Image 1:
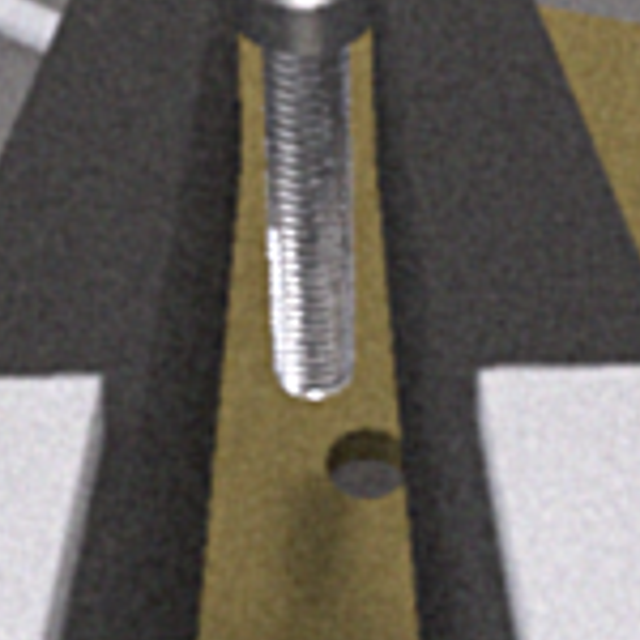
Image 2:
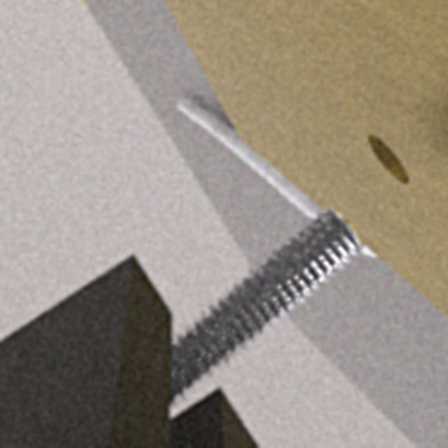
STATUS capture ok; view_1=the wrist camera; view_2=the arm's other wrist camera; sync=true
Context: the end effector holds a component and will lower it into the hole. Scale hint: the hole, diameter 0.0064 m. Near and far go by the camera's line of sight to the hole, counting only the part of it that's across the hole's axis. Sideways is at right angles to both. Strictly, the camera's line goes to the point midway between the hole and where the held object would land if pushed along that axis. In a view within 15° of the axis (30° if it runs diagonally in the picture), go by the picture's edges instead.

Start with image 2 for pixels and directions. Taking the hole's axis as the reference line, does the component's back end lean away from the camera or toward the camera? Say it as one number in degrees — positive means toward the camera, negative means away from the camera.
0
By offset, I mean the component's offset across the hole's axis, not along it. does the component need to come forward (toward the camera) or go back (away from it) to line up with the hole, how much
forward, 3.6 mm
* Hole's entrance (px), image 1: (367, 462)
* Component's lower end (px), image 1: (314, 368)
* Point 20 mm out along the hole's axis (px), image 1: (365, 264)
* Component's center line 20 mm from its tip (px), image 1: (308, 159)
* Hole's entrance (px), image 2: (387, 158)
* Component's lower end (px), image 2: (346, 226)
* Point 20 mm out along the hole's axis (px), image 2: (243, 278)
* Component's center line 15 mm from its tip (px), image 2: (237, 318)
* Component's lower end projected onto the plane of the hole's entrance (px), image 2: (396, 184)
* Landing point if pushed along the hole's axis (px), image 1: (316, 437)
